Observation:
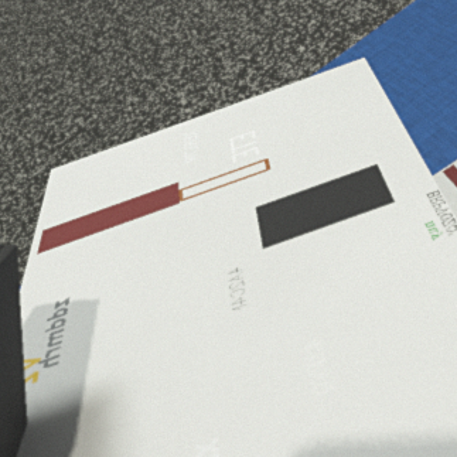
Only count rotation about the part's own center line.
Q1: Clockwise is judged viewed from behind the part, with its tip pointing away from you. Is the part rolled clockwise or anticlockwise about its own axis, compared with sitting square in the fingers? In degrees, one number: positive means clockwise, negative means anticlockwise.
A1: -19

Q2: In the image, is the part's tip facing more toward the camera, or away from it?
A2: away

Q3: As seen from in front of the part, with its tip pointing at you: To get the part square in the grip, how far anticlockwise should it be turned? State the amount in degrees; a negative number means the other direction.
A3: 19

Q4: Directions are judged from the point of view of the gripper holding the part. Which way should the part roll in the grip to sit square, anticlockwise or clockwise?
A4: clockwise
